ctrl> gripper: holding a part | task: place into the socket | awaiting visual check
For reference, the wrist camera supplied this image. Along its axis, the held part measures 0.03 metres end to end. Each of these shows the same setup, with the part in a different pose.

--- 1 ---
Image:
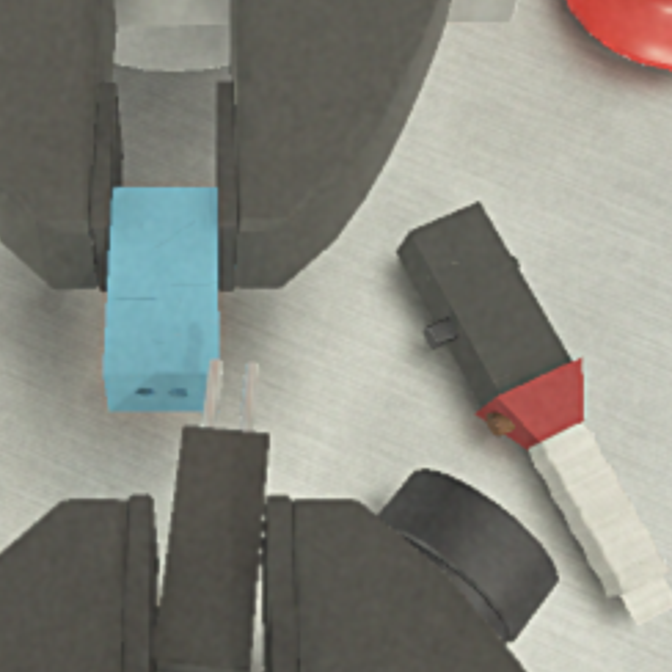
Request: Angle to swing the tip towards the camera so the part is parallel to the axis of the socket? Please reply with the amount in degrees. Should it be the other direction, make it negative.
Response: 0

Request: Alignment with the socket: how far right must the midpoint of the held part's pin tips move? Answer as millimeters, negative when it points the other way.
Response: -7

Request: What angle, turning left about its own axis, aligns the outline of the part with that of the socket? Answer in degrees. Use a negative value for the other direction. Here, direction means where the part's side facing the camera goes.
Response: 0

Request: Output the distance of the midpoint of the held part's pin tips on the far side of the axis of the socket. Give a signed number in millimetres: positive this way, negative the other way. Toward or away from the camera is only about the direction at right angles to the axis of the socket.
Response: -9

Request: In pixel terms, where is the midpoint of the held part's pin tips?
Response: (234, 364)

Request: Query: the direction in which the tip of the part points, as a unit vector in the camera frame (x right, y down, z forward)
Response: [0.12, -0.83, 0.55]

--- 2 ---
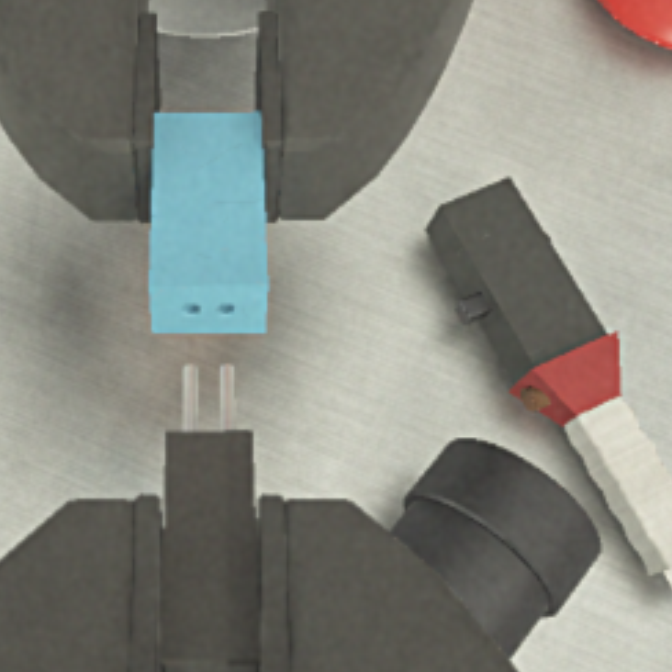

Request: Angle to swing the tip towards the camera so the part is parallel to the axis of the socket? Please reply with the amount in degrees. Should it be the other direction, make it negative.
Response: 0

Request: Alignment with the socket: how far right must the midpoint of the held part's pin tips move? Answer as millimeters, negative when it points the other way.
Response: 0

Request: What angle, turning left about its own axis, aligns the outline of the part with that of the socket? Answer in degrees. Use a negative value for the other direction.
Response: 0

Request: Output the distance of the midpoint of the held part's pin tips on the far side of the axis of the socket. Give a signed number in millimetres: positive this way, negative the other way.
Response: 0

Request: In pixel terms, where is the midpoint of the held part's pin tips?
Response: (208, 368)

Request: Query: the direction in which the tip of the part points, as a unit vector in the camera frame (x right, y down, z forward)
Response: [0.01, -0.81, 0.59]

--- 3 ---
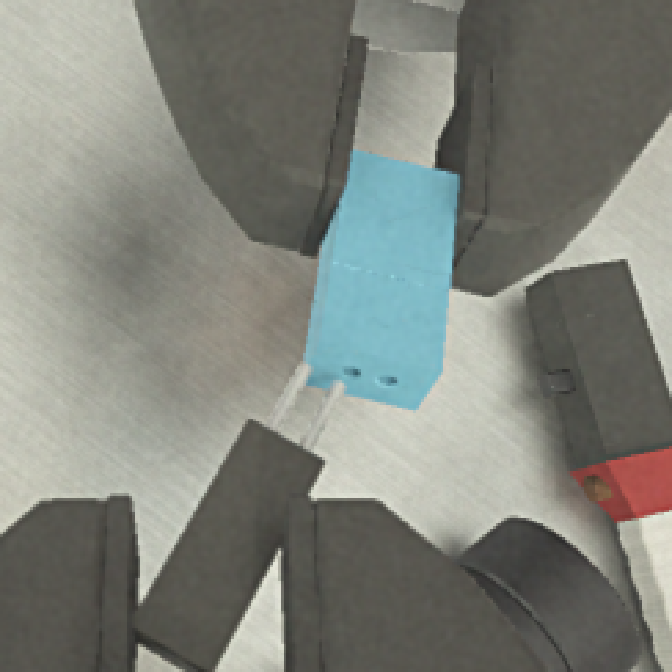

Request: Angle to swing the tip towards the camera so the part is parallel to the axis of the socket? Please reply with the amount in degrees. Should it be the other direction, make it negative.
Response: -4

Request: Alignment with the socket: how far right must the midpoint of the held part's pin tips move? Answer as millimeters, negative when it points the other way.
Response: 4

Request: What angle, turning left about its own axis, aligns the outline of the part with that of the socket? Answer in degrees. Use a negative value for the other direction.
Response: 1

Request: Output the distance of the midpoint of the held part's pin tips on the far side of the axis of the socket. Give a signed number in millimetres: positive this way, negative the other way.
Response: -1

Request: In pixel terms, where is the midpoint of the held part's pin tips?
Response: (323, 375)

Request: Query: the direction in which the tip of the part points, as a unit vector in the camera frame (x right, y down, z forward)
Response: [0.49, -0.77, 0.41]

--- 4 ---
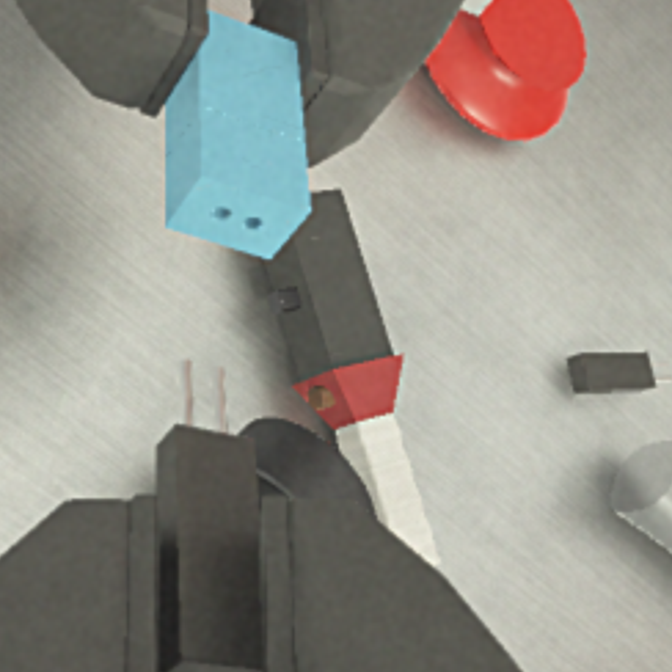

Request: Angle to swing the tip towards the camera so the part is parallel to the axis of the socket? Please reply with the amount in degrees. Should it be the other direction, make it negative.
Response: -1

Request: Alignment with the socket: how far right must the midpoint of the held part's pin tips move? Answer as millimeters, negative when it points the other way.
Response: 4

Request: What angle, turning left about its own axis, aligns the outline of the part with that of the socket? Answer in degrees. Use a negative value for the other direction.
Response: -1

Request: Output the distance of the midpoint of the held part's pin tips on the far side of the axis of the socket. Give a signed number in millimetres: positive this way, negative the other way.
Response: 9

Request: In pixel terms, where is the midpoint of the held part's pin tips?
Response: (201, 366)

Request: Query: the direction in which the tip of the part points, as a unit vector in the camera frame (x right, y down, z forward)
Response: [-0.03, -0.82, 0.58]

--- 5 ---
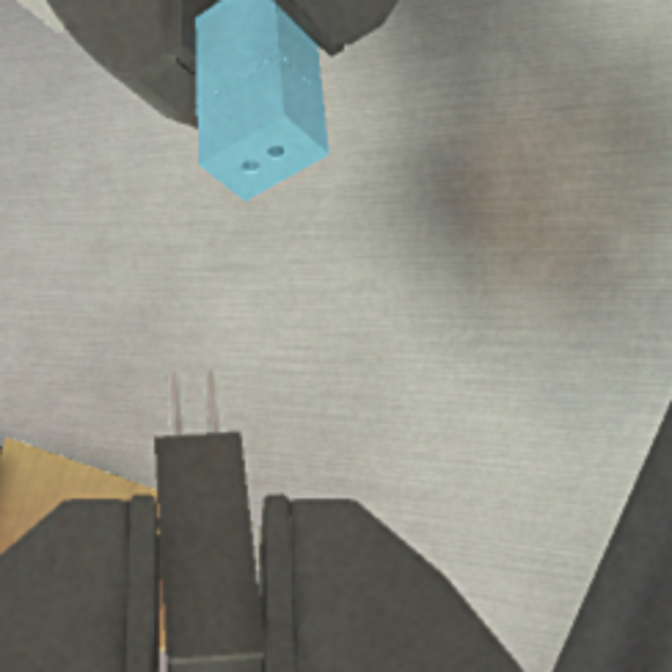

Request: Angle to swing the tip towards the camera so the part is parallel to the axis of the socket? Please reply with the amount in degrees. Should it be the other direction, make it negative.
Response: 4

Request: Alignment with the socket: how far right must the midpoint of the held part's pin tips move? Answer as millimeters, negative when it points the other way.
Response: 8

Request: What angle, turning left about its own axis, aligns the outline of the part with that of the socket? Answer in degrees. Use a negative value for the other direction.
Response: 40

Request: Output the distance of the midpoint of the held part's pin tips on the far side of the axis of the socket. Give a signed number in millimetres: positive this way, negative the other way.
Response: 2

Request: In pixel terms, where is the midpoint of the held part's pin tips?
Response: (191, 375)

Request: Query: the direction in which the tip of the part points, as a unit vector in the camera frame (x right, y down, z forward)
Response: [-0.06, -0.77, 0.64]

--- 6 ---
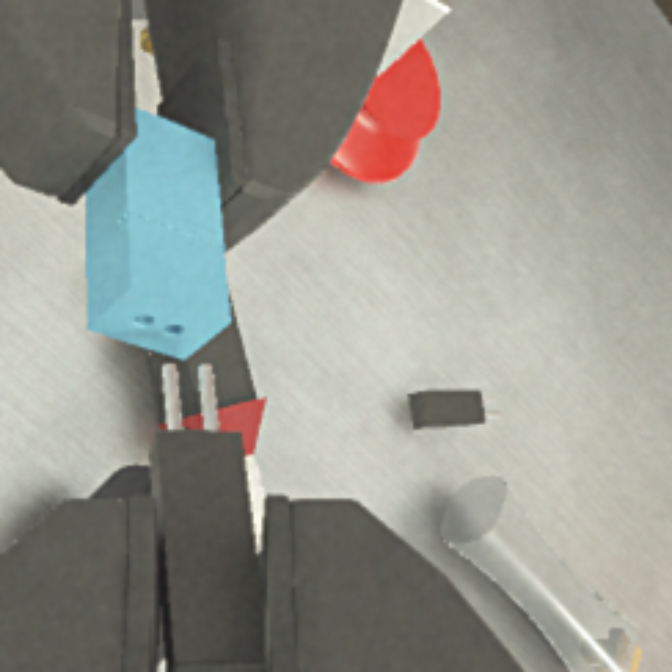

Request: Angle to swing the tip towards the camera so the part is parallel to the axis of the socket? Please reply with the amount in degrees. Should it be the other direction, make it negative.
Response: 2

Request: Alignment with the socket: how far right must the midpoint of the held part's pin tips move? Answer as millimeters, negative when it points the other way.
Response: -3

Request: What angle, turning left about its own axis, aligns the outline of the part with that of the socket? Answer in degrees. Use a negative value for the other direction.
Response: -25

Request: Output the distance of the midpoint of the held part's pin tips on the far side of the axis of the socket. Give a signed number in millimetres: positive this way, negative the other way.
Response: 1

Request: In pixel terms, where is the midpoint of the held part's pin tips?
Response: (187, 367)

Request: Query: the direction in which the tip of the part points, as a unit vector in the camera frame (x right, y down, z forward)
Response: [-0.08, -0.81, 0.58]

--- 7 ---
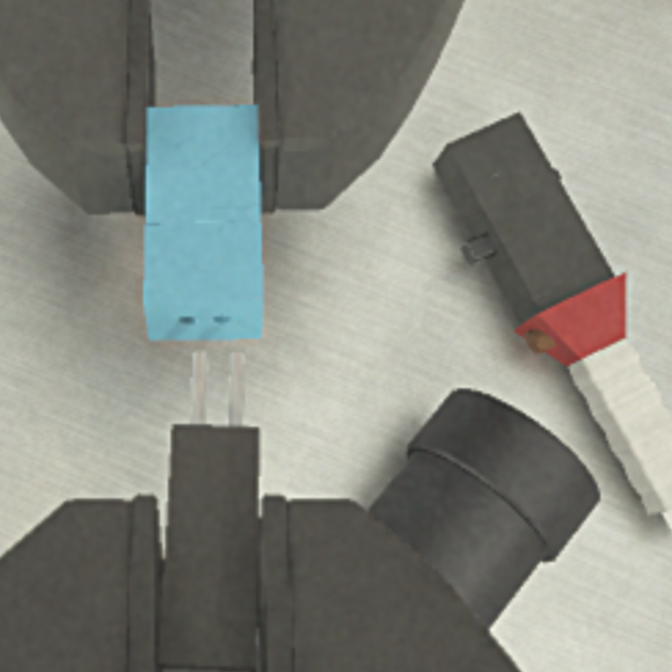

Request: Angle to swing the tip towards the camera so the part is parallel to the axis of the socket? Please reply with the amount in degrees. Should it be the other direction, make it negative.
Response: 0

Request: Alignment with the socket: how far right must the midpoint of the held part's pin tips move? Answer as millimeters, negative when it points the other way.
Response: -1

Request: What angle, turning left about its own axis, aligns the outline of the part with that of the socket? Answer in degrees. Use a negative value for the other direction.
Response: 1

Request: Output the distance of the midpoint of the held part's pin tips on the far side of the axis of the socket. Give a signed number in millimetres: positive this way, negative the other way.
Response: -3

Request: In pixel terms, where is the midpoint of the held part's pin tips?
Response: (218, 354)

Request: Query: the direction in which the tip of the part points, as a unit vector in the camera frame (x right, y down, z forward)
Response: [0.05, -0.88, 0.48]

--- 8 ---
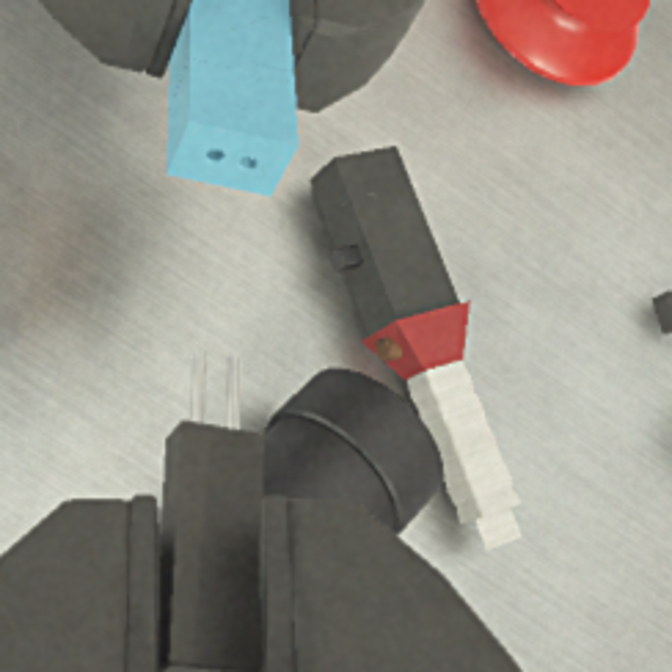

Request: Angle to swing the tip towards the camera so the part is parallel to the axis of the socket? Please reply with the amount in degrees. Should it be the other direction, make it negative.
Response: -6

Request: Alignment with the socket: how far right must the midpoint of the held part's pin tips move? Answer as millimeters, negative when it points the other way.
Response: 2

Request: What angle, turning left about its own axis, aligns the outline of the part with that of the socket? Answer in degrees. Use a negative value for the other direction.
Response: 2

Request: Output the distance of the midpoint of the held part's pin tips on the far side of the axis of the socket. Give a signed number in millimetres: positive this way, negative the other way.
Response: 5

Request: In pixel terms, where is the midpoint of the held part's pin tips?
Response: (216, 356)

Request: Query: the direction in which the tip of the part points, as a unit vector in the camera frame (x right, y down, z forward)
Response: [0.04, -0.87, 0.50]
